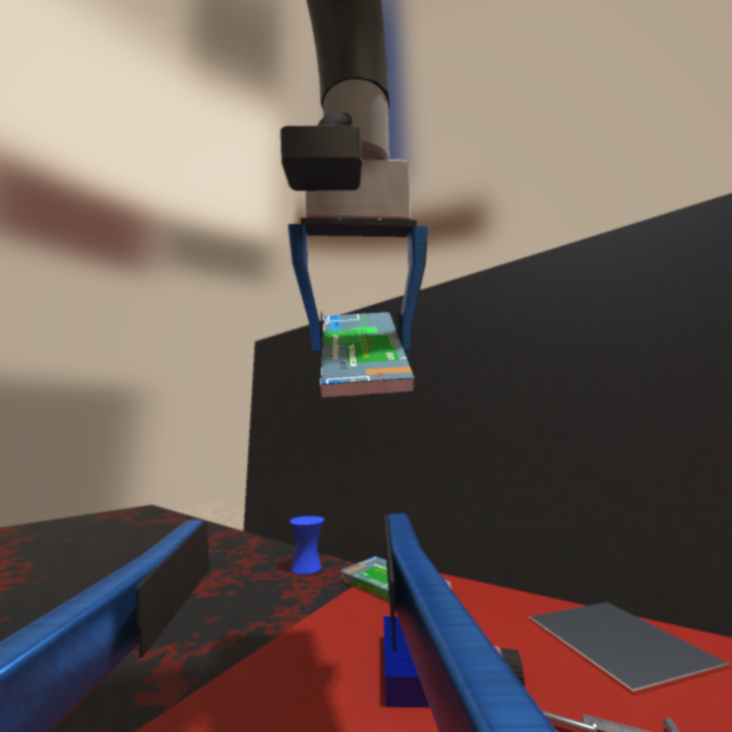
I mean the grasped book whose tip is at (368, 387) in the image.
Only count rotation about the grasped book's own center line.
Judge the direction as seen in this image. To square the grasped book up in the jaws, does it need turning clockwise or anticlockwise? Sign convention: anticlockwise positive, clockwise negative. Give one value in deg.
-3
